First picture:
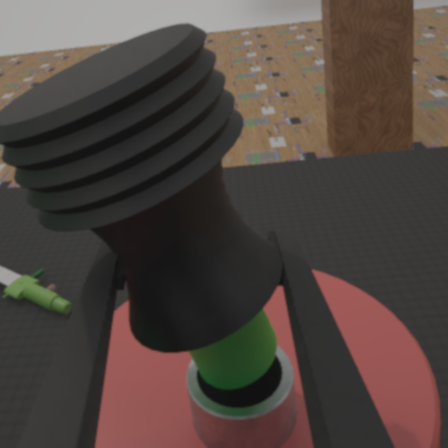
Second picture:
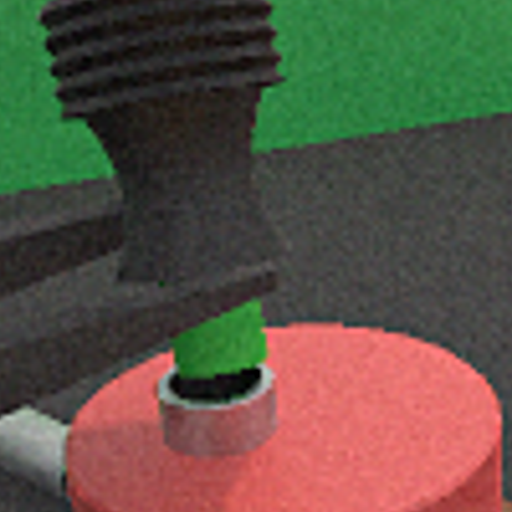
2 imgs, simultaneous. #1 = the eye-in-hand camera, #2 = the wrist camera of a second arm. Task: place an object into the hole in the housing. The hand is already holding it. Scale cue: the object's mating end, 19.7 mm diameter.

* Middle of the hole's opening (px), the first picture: (239, 371)
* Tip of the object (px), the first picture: (239, 354)
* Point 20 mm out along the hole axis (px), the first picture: (230, 299)
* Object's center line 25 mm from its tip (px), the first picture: (196, 270)
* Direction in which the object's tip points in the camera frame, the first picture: [0.40, 0.87, 0.29]
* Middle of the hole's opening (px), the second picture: (214, 379)
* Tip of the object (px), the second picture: (223, 365)
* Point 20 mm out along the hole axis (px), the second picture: (202, 291)
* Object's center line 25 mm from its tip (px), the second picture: (200, 246)
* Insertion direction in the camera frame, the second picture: [0.08, 0.85, 0.51]
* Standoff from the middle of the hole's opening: 2.8 mm
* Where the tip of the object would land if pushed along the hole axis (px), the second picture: (224, 377)
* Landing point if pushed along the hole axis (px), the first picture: (240, 363)
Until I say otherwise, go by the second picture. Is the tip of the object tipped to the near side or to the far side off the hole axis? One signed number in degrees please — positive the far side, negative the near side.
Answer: -16
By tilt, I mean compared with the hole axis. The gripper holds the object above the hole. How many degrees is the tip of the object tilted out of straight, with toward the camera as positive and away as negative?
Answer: +16°
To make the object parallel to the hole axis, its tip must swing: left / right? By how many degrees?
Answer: Left, 3°
